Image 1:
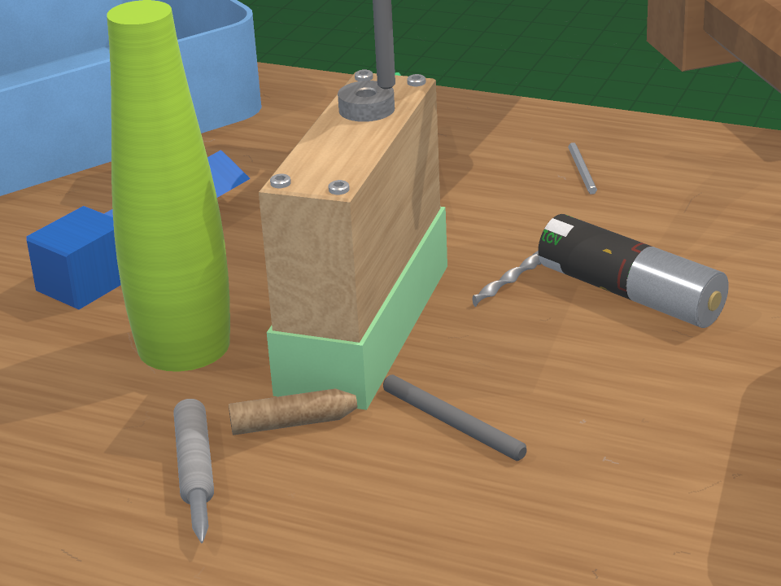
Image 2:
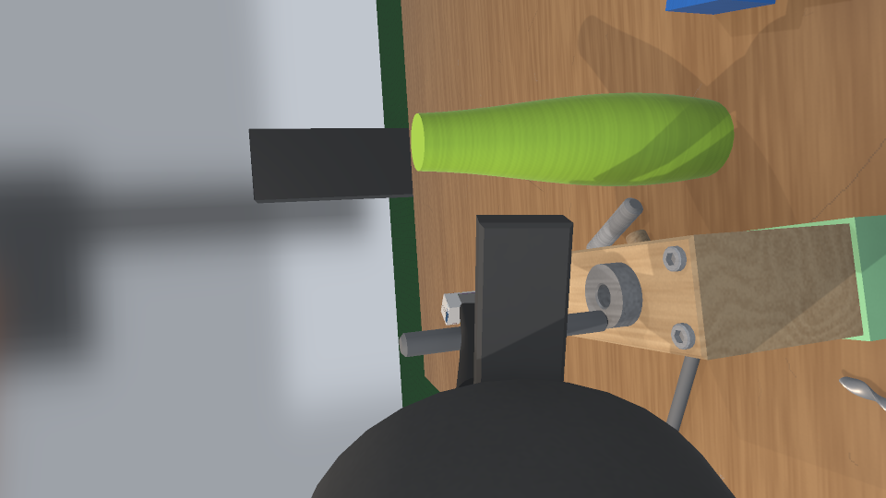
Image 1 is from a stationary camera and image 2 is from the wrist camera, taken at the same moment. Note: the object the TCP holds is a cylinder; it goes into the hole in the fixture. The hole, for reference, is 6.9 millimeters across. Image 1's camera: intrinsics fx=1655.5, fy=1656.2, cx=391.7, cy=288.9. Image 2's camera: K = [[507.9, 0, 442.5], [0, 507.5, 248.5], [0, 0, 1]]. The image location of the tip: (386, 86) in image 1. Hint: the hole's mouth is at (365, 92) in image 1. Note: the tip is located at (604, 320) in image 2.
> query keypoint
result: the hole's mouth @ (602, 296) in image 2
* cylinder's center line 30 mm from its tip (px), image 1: (382, 3)
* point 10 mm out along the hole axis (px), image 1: (364, 65)
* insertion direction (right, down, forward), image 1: [0.05, 0.85, 0.52]
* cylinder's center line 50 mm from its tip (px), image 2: (439, 340)
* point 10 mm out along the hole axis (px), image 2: (573, 299)
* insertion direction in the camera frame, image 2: [0.96, -0.07, 0.28]
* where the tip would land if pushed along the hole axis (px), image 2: (609, 319)
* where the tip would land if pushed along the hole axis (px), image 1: (386, 91)

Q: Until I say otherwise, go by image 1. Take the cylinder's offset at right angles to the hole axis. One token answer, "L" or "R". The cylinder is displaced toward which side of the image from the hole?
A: R

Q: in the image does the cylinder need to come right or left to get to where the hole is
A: left

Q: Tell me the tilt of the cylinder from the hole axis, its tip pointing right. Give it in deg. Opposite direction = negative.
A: 0

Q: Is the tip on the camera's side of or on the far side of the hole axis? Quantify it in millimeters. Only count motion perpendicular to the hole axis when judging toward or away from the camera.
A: 0 mm
